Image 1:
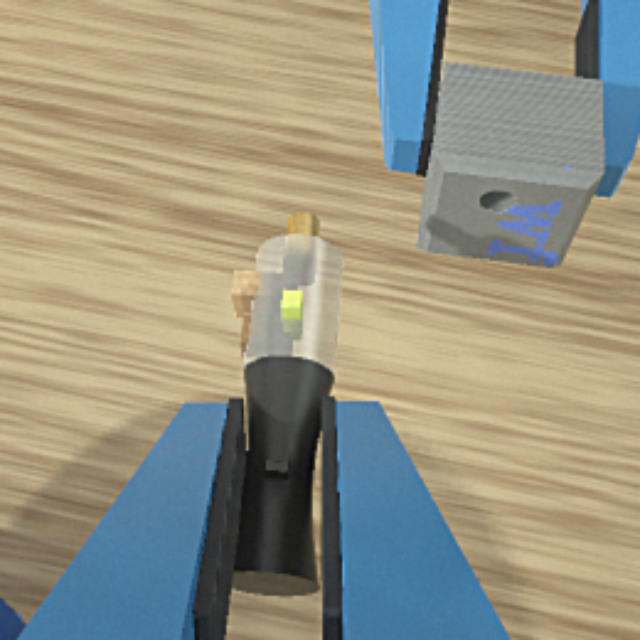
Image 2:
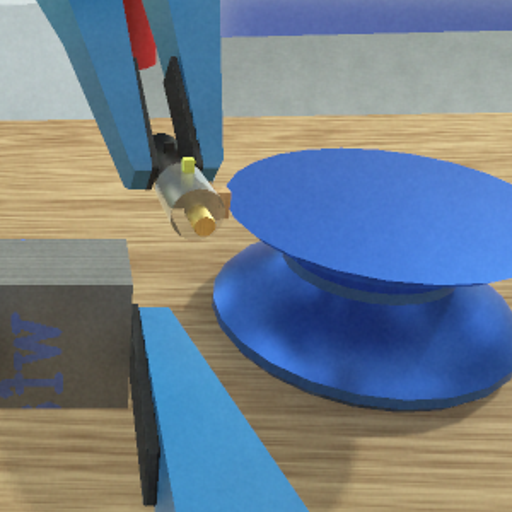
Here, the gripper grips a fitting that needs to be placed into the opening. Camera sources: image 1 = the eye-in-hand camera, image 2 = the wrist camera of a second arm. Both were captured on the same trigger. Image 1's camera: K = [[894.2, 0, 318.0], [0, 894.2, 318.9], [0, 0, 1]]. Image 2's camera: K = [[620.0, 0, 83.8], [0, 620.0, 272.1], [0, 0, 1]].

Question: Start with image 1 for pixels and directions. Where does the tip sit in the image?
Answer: x=304, y=221
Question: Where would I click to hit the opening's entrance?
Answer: x=497, y=201
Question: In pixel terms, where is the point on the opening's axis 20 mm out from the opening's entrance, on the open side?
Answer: x=489, y=325
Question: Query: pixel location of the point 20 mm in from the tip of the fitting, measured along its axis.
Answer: x=291, y=355
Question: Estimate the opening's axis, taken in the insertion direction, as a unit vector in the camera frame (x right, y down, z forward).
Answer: [0.15, -0.87, 0.48]
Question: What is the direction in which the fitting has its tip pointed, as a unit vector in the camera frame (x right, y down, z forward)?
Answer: [0.07, -0.87, 0.49]
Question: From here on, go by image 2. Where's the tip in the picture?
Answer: x=205, y=226
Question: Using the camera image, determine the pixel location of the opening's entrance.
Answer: x=69, y=269
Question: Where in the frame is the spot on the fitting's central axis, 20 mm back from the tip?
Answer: x=182, y=190
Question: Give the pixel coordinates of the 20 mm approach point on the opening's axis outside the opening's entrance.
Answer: x=71, y=226
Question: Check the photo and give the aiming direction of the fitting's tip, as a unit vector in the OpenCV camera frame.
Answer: [0.08, 0.46, -0.88]
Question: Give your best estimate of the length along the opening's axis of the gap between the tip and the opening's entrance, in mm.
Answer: 10.3
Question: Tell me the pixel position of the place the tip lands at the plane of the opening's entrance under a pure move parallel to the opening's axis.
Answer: x=215, y=249
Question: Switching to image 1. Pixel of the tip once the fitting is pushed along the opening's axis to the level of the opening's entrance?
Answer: x=315, y=160
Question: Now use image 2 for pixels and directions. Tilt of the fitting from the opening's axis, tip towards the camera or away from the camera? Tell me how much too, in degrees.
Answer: 1.3° away
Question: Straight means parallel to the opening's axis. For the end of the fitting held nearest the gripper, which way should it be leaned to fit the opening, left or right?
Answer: right
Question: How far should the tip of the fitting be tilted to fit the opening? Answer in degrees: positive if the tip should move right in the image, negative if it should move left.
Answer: -4.3°
